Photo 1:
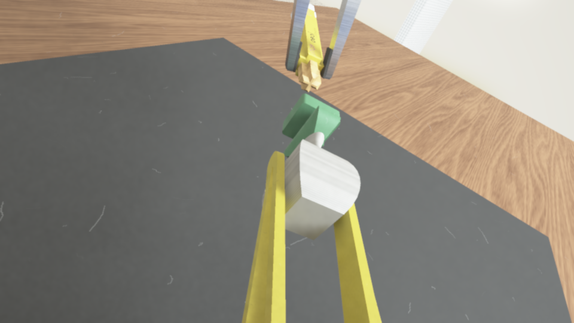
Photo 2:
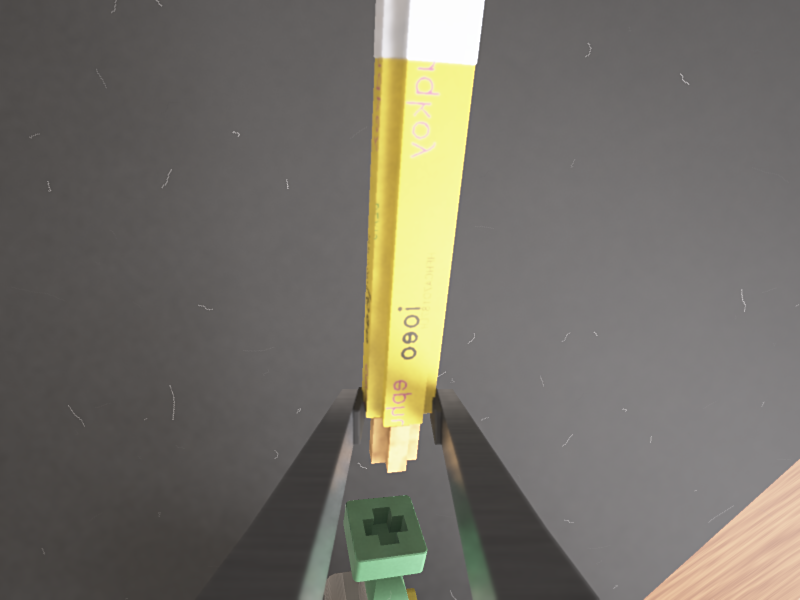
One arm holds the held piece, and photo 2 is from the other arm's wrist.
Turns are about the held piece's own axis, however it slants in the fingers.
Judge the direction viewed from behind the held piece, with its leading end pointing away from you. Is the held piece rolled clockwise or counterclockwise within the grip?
clockwise

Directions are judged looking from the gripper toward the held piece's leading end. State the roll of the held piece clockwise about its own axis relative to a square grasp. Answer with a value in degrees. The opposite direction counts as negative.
3

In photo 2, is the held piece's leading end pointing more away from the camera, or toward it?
toward

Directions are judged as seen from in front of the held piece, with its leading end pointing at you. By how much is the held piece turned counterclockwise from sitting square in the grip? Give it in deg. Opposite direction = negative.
3

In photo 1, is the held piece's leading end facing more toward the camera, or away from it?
away

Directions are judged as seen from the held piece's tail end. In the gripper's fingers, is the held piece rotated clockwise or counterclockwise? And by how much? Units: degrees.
3 degrees clockwise
